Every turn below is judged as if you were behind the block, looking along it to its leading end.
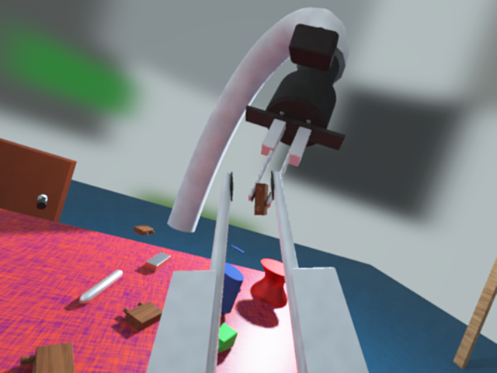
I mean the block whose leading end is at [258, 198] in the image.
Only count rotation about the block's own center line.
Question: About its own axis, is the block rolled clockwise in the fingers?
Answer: yes
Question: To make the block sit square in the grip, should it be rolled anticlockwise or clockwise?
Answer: anticlockwise
